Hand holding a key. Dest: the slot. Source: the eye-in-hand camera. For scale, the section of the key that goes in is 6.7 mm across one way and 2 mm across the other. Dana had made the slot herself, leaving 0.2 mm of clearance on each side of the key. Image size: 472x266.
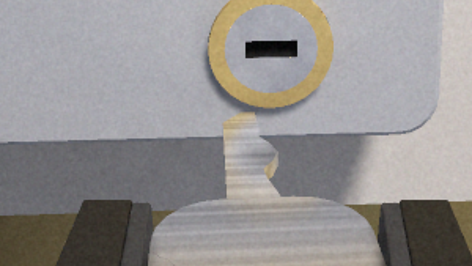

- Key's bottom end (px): (247, 119)
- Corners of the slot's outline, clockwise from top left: (245, 41), (297, 40), (297, 56), (245, 58)
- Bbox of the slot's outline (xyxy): [245, 40, 297, 58]
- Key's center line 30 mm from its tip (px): (262, 245)
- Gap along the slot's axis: 3 mm
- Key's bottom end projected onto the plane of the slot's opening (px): (246, 111)
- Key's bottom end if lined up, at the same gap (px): (272, 55)
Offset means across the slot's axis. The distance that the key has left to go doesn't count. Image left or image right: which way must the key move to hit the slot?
Image right
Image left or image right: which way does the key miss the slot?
Image left
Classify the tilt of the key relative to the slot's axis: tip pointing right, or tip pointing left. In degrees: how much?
Left, 1 degree
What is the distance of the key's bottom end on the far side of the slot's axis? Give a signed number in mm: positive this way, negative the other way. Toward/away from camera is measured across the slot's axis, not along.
9
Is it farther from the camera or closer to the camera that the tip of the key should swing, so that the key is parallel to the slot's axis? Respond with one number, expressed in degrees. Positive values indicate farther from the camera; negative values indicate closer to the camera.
1
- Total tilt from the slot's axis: 1 degree
